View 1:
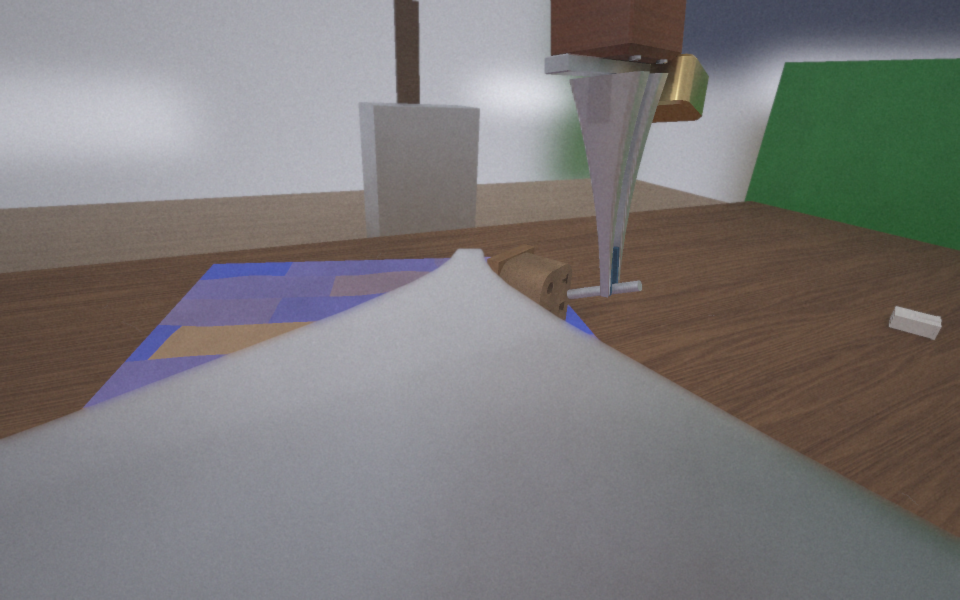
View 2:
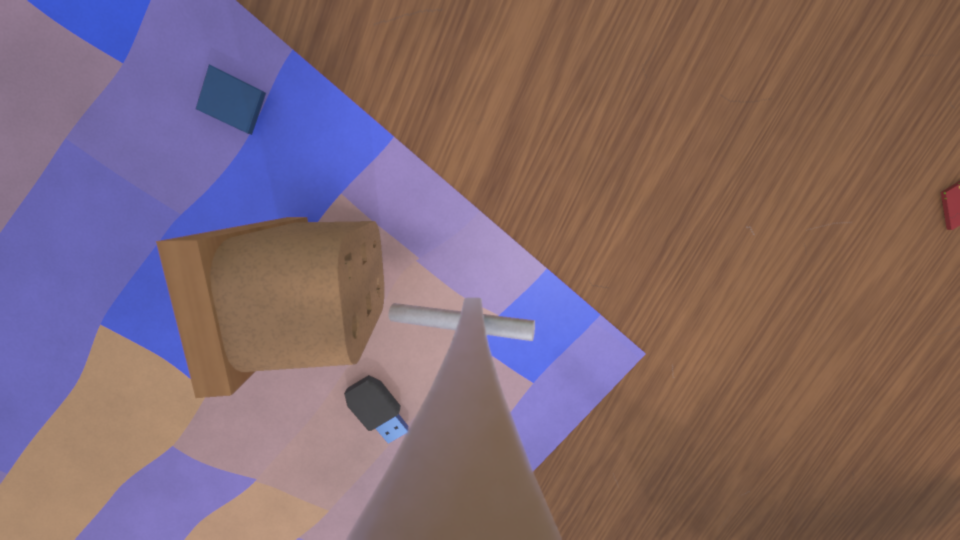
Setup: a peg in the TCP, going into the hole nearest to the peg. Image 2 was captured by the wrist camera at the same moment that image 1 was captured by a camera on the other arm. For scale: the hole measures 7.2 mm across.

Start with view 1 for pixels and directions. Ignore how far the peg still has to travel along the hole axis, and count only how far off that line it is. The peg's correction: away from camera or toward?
Toward the camera.
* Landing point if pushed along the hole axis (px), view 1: (552, 289)
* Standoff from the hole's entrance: 11.3 mm
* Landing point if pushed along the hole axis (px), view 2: (355, 314)
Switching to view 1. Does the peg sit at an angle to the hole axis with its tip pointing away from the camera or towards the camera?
Away
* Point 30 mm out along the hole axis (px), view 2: (454, 319)
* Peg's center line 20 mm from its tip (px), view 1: (600, 290)
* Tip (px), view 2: (393, 312)
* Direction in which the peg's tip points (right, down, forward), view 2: [-0.96, -0.08, 0.28]
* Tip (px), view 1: (569, 294)
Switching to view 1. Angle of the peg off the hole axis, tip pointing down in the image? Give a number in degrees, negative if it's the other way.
21
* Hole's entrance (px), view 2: (355, 325)
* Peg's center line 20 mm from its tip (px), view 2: (454, 320)
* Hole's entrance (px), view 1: (550, 288)
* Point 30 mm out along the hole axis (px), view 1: (596, 303)
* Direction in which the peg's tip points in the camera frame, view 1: [-0.73, 0.10, 0.68]
